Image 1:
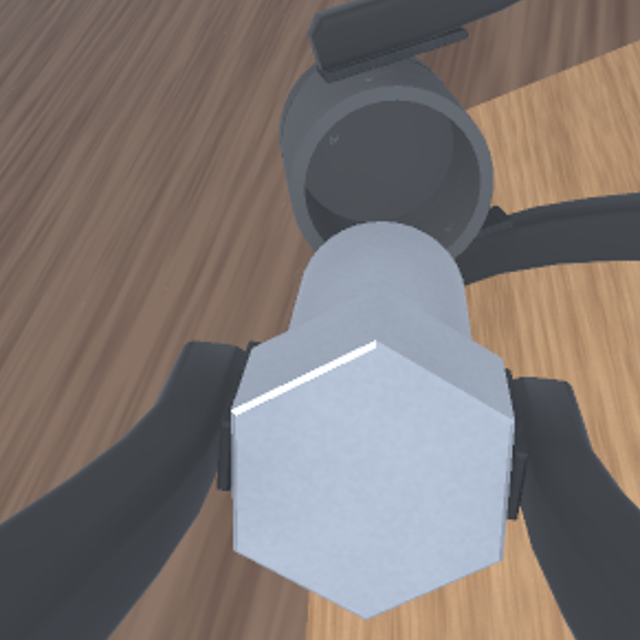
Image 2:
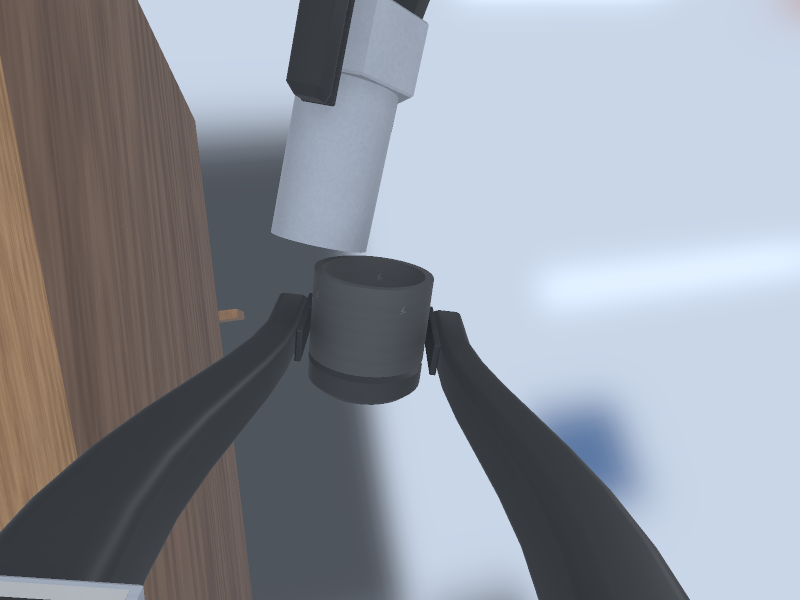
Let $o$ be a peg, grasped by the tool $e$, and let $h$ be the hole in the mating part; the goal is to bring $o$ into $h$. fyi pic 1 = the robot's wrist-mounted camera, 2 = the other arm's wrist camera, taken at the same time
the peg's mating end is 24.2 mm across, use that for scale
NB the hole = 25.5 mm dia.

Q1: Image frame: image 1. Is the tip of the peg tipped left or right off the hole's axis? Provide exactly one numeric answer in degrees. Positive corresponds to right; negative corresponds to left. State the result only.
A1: 7
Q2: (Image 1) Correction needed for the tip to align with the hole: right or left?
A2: Right
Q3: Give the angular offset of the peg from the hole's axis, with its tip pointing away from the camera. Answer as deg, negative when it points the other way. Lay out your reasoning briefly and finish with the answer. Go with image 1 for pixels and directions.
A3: Tip at [382, 301]
50 mm back along its center line: [372, 467]
If it were straight, that would be at [447, 494]
The difference has a component of 47.7 px closer to the camera
At about 7.92 px/mm, that's 47.7 / 7.92 = 6.0 mm
Its tail end leans asin(6.0 / 50) = 7° that way, so its tip points farther from the camera
Answer: 7
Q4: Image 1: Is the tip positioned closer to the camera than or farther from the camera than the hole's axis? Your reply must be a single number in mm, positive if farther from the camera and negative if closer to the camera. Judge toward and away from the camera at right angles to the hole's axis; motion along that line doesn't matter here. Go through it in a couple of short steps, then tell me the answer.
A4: Image 1: tip at [382, 301], hole at [393, 187]
Image 2: tip at [319, 241], hole at [374, 271]
Let g be the gap along the axis, d the offset away from image 1's camera, and s the offset to the right in image 1
s ≈ -7.5 mm
In image 1 it looks 14.2 mm out along the axis: 0.35 g + 0.94 d + 0.06 s = 14.2
In image 2 it looks 6.0 mm out along the axis: 0.96 g - 0.03 d - 0.27 s = 6.0
Solving: g = 4.6 mm, d = 13.9 mm
Answer: 13.9
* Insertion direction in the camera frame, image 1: [-0.16, -0.43, 0.89]
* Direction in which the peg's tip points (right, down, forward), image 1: [0.00, -0.37, 0.93]
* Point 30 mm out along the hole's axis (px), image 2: [387, 144]
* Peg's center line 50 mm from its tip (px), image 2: [359, 33]
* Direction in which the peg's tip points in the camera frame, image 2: [-0.22, 0.96, 0.18]
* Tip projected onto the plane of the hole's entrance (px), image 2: [318, 258]
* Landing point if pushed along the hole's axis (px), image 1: [378, 289]
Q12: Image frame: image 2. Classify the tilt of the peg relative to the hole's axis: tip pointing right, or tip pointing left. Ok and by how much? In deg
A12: Left, 7°
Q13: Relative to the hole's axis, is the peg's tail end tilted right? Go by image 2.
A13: Yes
